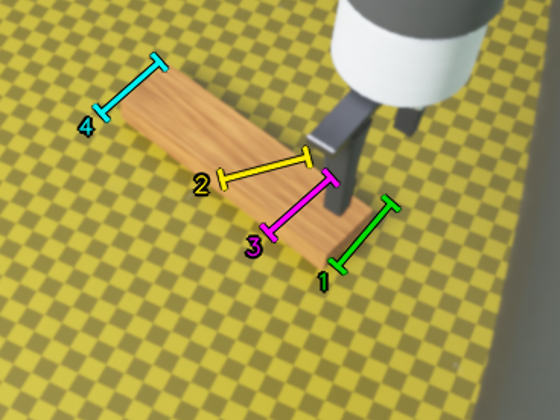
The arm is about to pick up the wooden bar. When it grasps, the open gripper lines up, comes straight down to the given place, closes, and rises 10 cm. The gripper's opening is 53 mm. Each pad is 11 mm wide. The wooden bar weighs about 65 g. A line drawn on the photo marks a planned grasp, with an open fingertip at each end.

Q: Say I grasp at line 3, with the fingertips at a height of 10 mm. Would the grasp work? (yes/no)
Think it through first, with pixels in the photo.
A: Open fingertips: [268, 232] and [330, 177]
Way in: clear.
The fingers overlap it by 7 mm from their tips.
Width at the pads: 40 mm
Once gripped, the pads press on it head-on.
Weight: about 65 g
Center of mass: [240, 161], 45 mm horizontally from the middle of where it's gripped
The pads can hold that.
Answer: yes
